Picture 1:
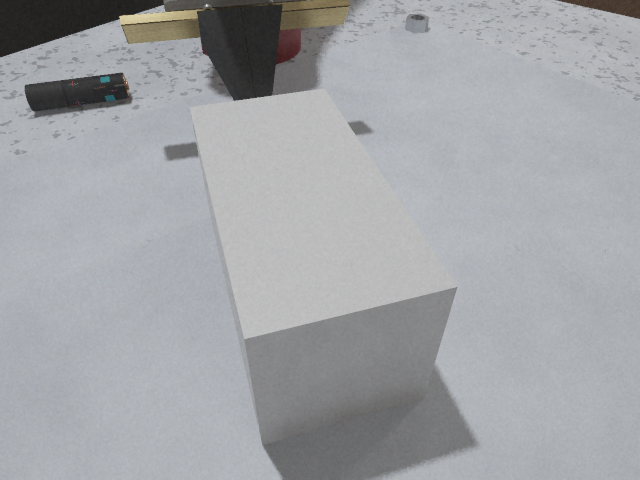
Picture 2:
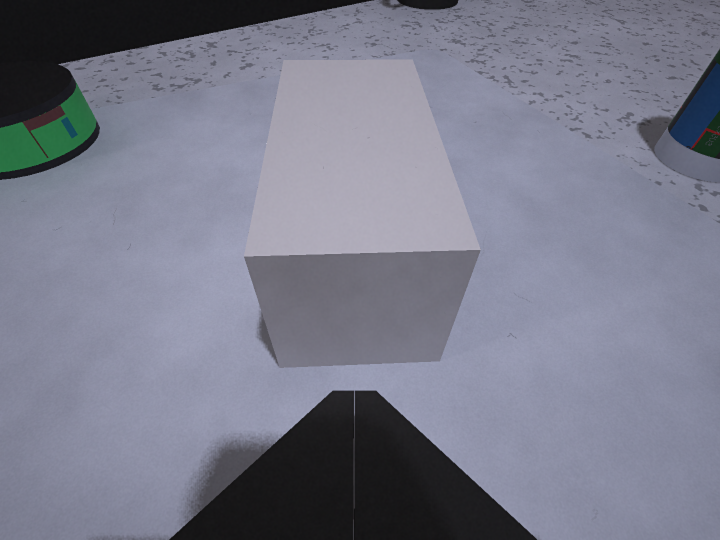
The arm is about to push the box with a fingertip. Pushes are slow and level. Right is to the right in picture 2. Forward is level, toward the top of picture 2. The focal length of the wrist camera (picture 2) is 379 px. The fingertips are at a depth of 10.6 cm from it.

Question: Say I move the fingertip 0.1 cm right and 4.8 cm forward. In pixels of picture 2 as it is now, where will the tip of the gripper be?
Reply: (357, 269)

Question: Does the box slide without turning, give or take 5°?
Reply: Yes.

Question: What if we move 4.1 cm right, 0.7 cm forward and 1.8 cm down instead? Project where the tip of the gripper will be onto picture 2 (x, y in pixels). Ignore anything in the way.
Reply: (477, 398)
